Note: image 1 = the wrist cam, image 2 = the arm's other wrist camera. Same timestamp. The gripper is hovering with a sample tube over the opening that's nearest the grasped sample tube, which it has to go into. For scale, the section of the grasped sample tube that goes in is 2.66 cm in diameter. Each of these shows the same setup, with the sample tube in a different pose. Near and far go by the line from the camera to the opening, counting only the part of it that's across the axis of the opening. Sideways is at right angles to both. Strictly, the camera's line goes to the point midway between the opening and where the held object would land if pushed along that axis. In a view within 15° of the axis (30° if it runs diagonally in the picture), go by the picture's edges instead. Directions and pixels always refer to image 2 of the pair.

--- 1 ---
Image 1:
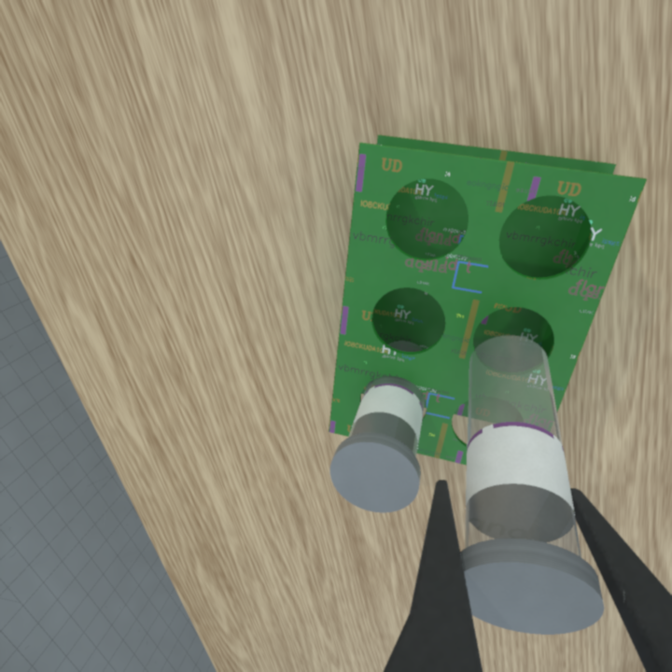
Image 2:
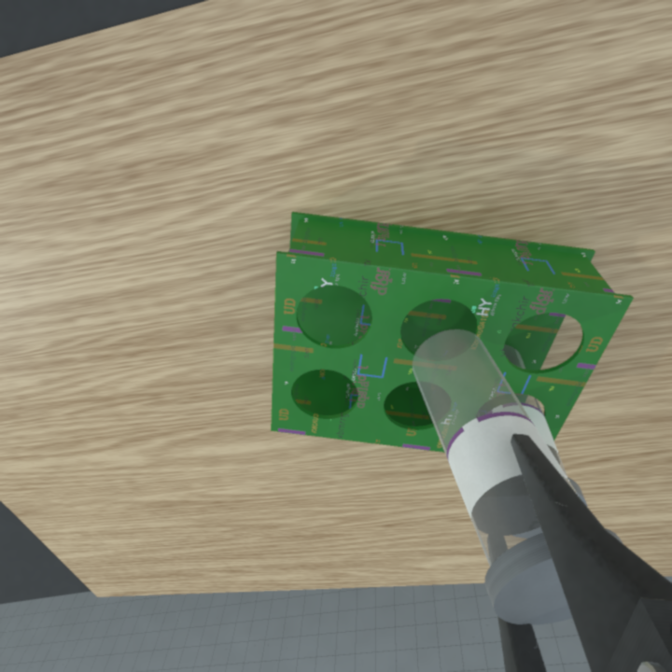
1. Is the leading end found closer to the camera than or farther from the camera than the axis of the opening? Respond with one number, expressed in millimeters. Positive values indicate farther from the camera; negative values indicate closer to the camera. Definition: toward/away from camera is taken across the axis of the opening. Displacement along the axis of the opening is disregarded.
2.8
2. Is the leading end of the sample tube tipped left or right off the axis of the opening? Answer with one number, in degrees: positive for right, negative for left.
-11

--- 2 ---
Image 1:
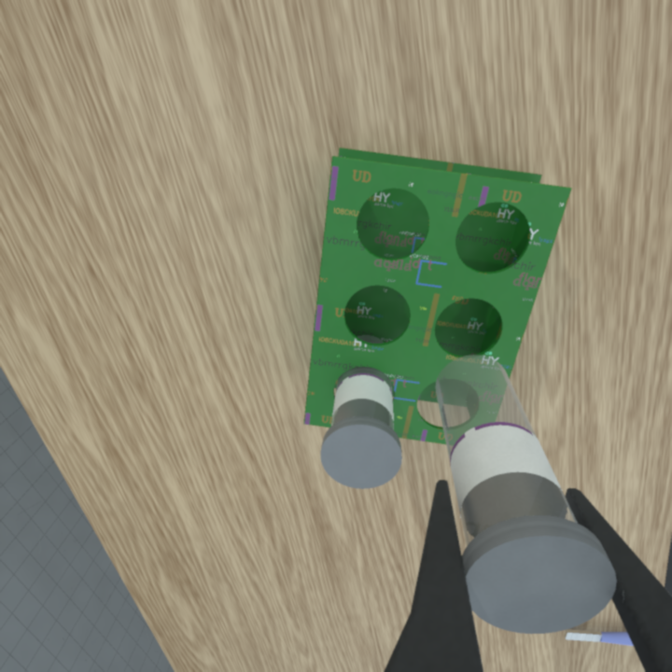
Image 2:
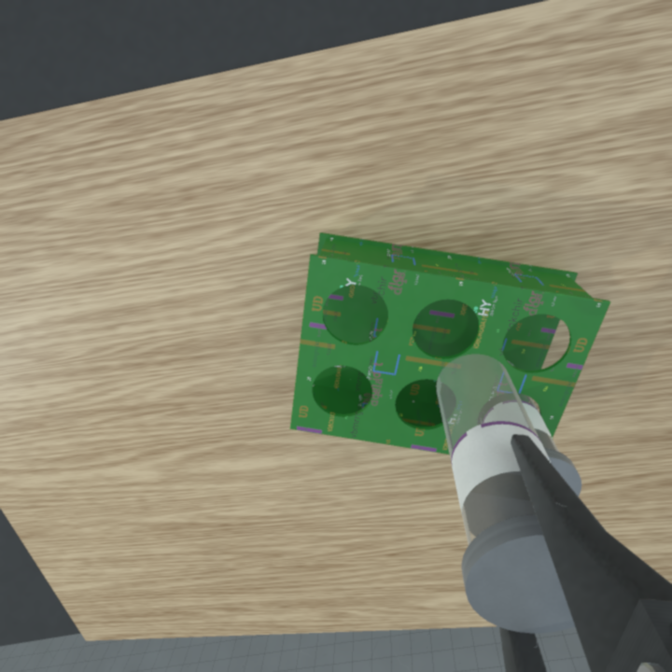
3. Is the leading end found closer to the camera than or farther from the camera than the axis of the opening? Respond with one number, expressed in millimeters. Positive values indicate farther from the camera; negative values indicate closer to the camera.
6.3
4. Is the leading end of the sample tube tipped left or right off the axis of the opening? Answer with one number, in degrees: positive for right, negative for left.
0
